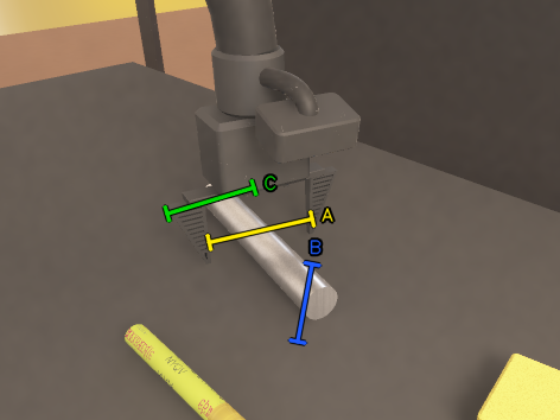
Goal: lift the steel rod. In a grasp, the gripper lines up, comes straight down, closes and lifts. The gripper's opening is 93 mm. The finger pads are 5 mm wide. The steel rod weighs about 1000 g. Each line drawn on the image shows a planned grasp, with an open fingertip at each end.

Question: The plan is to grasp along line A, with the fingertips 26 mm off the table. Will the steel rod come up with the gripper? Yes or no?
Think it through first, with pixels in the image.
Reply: Open fingertips: (209, 242) and (312, 218)
Way in: clear.
The fingers overlap it by 2 mm from their tips.
They meet a corner or a slope.
That's too steep for friction to hold.
Answer: No
